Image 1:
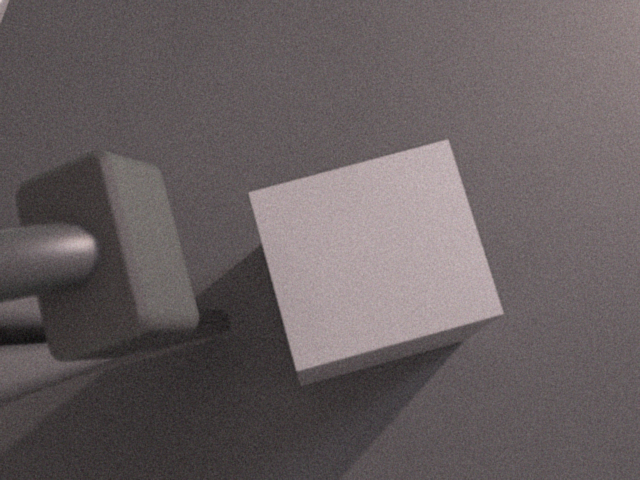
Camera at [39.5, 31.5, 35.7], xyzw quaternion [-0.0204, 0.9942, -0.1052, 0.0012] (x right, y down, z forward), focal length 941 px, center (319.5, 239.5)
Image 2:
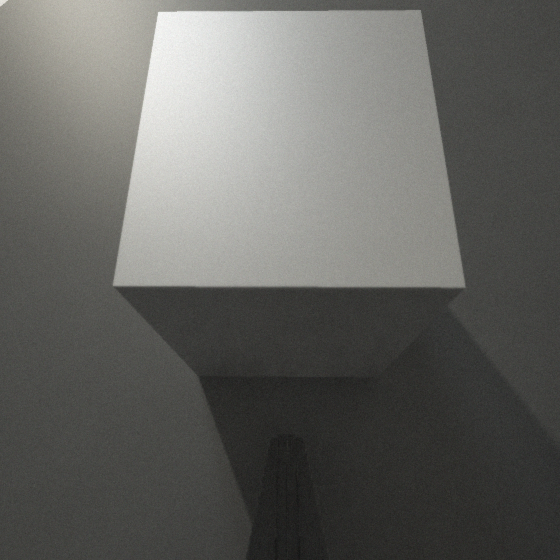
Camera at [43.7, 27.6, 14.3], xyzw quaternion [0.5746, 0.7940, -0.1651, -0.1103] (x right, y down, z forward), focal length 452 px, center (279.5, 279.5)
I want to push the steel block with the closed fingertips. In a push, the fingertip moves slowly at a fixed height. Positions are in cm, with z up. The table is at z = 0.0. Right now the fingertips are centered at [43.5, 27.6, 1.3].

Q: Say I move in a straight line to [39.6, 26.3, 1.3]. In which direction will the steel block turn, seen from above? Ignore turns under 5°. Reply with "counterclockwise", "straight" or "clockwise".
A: straight

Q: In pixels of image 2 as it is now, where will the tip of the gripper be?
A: [288, 319]

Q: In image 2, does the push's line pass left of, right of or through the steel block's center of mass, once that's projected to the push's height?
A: Through it
